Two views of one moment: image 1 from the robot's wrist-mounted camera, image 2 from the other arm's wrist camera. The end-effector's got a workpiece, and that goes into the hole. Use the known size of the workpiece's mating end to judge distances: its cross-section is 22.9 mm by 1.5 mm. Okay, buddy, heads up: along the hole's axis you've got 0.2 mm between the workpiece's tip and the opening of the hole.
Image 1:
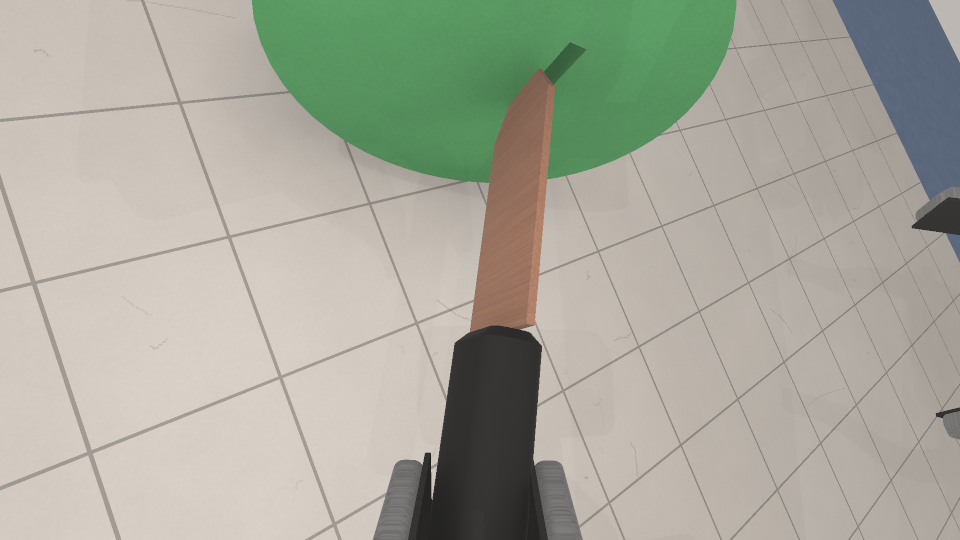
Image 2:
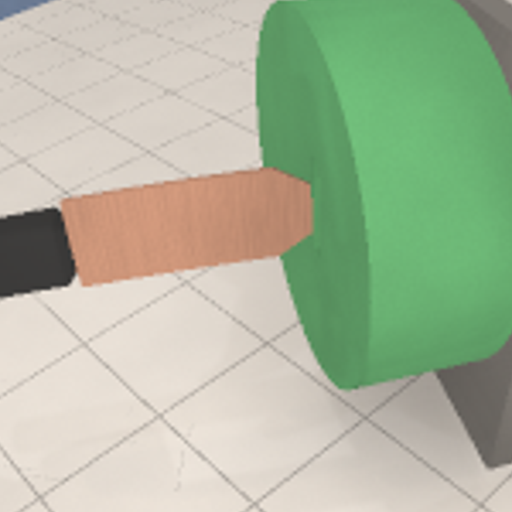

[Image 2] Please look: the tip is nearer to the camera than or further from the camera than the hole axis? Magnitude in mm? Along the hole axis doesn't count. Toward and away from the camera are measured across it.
Further, 4 mm
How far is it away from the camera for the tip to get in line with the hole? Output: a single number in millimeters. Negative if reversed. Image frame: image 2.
-4
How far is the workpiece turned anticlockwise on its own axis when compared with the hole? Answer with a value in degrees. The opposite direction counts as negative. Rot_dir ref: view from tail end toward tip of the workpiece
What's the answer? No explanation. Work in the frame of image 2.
1
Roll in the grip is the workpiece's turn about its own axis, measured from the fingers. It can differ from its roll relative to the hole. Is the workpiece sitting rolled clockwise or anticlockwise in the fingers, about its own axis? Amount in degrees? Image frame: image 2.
Clockwise, 24°
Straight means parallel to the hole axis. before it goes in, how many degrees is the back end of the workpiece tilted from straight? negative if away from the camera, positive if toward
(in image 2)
-4°
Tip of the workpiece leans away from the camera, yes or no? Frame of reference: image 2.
No
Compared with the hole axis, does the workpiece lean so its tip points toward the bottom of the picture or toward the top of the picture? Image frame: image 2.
Down
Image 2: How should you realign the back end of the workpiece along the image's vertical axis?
Tilt it down
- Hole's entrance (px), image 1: x=541, y=86
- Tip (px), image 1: x=524, y=87
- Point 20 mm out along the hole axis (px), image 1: x=541, y=170
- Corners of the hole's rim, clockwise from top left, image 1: x=570, y=42, x=586, y=49, x=519, y=120, x=505, y=115
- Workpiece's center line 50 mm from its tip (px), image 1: x=499, y=315
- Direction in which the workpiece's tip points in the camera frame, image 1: [0.12, -0.94, 0.32]
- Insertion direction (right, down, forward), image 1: [0.04, -0.96, 0.29]
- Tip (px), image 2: x=311, y=208
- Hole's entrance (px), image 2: x=316, y=208
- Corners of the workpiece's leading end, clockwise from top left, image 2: x=310, y=183, x=311, y=185, x=312, y=232, x=311, y=230
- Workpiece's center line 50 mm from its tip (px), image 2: x=85, y=242
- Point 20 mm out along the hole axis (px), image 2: x=225, y=225
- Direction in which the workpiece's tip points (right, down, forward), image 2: [0.98, -0.16, 0.12]
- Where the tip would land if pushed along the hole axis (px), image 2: x=312, y=208
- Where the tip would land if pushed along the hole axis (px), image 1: x=525, y=86
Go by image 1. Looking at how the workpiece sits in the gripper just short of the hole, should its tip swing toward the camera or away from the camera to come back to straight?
Its tip should swing 3° toward the camera.
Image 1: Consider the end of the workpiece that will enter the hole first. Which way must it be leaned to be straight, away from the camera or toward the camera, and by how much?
Toward the camera, 3°
